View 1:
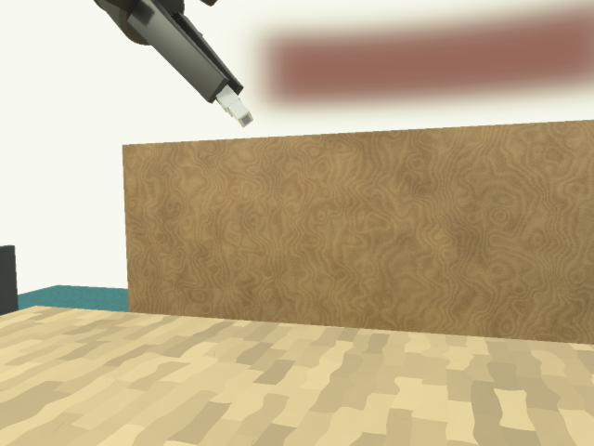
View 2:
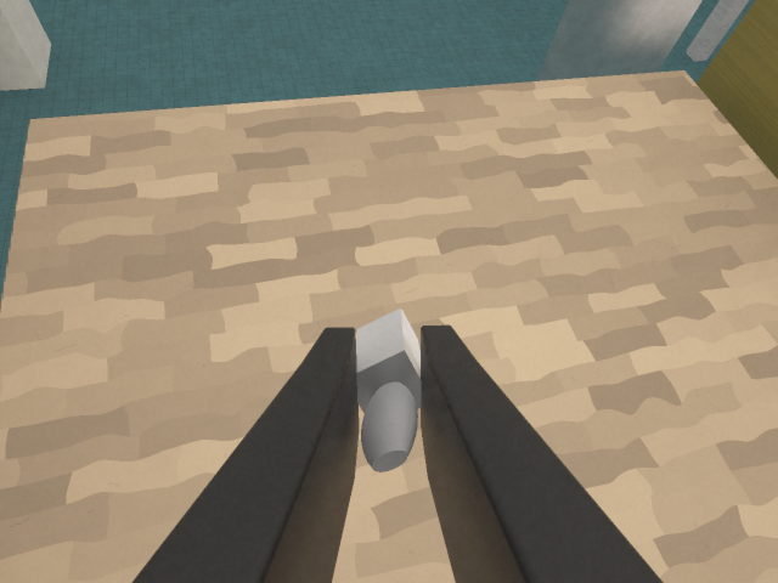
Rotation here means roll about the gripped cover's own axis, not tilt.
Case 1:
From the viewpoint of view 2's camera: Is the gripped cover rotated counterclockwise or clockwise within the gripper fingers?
Counterclockwise

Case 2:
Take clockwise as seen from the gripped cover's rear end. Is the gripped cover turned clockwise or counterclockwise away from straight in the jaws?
Counterclockwise

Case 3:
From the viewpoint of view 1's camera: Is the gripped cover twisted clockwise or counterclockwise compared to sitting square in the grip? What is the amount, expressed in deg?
Clockwise, 26 degrees
